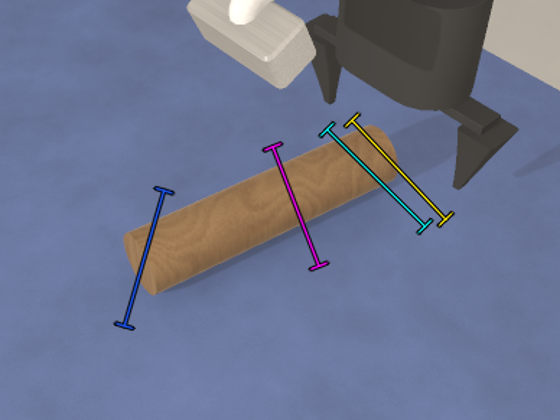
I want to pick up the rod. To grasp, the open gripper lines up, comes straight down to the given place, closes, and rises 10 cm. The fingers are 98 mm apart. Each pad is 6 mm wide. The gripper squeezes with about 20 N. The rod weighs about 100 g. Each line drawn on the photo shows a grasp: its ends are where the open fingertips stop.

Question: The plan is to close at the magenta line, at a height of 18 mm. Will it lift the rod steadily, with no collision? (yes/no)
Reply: yes
